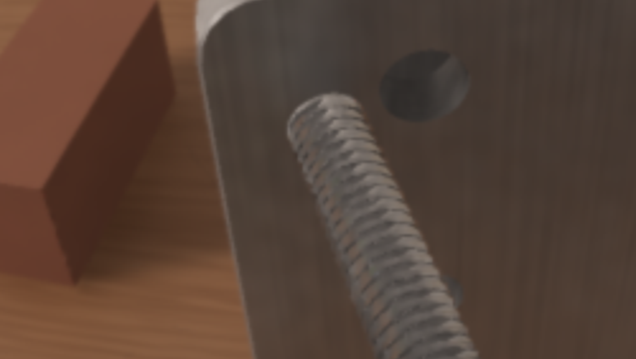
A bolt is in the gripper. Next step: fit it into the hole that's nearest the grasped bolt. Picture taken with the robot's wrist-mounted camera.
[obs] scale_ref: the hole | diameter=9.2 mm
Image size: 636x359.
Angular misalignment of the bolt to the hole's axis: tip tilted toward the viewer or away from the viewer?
Toward
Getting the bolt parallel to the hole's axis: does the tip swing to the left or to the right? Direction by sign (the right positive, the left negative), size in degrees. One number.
9
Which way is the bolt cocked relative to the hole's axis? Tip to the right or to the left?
Left
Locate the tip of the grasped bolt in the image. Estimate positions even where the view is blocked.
(324, 121)
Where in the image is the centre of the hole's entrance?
(424, 87)
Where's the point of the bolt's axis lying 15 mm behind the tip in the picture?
(373, 233)
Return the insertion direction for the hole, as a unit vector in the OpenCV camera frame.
[-0.11, -0.60, 0.79]
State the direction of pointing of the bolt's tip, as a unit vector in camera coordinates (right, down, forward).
[-0.29, -0.62, 0.73]
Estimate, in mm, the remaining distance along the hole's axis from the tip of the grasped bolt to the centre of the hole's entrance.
2.6 mm
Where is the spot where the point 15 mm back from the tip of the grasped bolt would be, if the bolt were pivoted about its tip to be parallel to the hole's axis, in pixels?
(343, 232)
